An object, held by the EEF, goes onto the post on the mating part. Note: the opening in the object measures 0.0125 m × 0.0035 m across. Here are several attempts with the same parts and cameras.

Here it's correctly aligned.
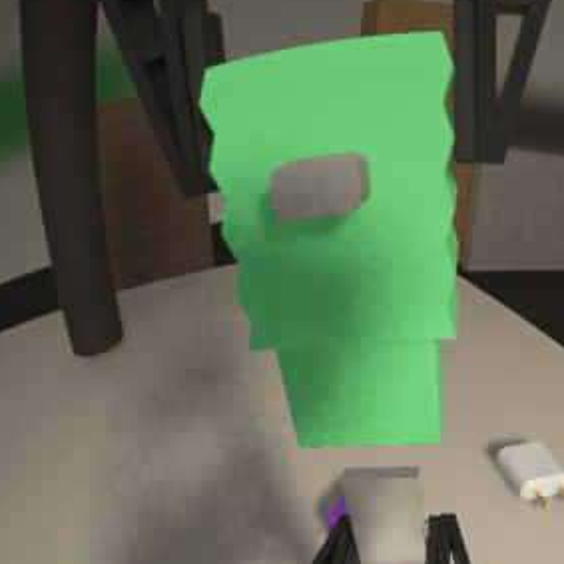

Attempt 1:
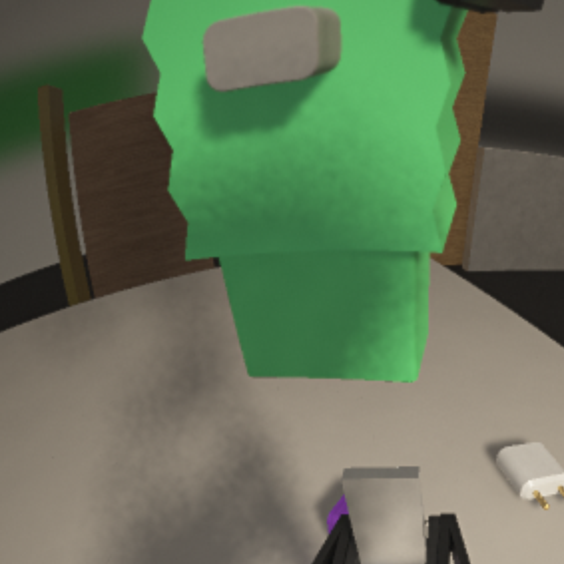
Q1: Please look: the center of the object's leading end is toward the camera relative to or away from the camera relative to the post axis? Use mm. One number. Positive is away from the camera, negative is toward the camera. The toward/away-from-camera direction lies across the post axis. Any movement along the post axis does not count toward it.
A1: -5.5
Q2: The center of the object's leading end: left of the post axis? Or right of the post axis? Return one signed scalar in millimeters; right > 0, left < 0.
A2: -2.8
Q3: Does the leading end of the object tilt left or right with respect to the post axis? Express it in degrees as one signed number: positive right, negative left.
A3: -2
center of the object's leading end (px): x=339, y=353
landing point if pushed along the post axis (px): x=365, y=500
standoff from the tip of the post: 23.0 mm

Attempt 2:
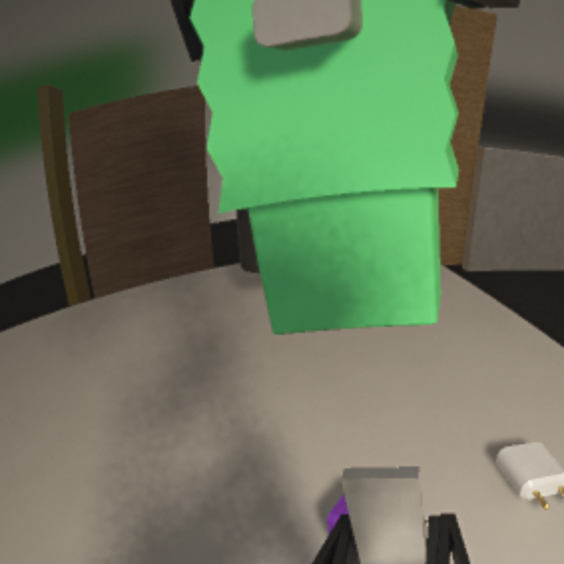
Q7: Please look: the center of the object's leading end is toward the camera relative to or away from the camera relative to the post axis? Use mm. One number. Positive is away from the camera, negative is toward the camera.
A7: -0.2
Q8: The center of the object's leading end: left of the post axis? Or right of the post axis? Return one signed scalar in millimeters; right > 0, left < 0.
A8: +0.1
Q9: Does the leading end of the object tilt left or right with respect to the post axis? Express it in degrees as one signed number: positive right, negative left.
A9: 0
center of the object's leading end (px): x=359, y=312
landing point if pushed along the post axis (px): x=381, y=473
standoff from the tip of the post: 25.5 mm

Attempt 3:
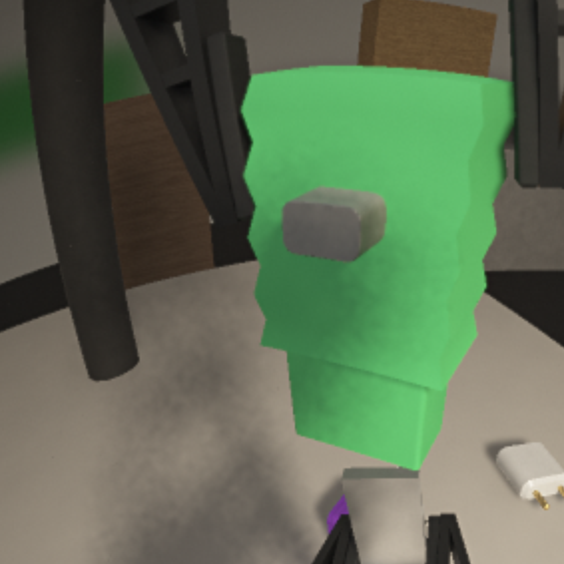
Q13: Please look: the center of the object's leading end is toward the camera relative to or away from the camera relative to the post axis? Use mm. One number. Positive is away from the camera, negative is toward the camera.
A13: +2.4
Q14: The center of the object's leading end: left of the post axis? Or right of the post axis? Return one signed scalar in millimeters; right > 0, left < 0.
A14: -0.7
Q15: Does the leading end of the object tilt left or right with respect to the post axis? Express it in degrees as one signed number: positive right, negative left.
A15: -7
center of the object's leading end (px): x=368, y=430
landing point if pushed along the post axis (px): x=374, y=463
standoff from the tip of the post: 6.2 mm

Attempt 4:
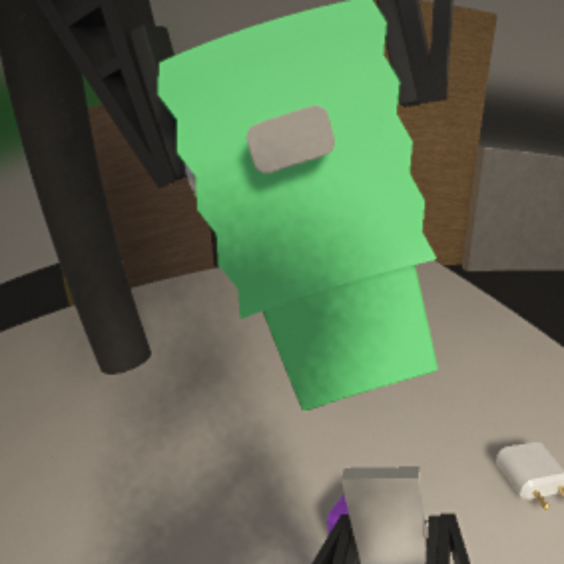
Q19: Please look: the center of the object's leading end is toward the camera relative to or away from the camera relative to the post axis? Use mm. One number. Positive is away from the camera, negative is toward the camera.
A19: +5.5
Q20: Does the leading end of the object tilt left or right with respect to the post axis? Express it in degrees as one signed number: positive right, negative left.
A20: +9
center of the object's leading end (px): x=366, y=375
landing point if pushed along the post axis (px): x=377, y=450
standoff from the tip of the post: 13.6 mm

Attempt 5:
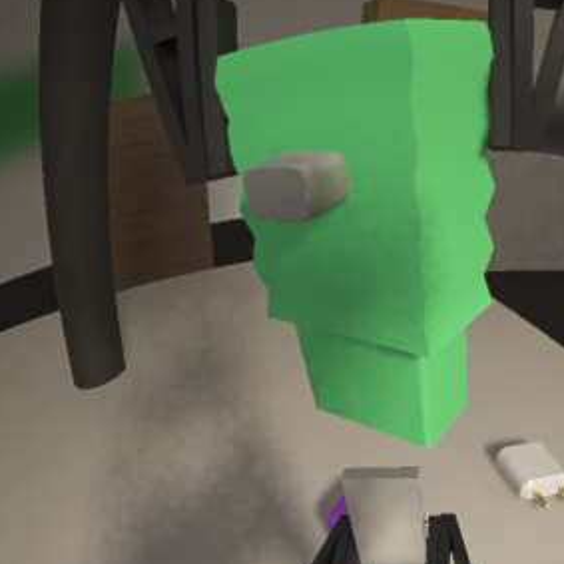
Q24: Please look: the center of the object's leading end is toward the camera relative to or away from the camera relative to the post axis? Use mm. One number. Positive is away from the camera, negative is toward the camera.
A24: +1.3
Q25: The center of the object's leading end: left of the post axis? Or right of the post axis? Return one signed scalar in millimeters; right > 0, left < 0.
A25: +2.6
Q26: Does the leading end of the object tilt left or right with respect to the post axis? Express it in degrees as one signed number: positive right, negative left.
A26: +2
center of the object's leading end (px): x=389, y=406
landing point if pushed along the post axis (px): x=396, y=464
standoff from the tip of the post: 10.4 mm
